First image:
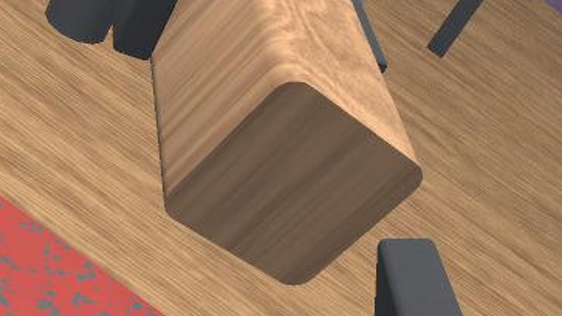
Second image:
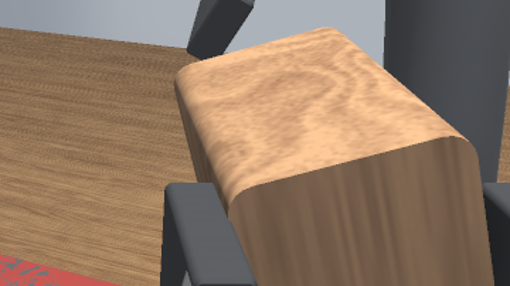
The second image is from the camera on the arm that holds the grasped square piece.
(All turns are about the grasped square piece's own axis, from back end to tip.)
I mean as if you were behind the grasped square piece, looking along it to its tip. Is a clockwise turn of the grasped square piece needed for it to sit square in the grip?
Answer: Yes

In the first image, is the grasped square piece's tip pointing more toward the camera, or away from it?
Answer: Toward

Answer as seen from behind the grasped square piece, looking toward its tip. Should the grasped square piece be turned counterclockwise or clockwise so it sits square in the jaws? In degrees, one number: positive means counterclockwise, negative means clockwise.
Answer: -16.1

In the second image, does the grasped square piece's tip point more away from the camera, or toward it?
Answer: Away

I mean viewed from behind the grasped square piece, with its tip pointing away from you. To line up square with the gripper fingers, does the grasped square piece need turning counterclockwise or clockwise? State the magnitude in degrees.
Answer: Clockwise, 16.1°
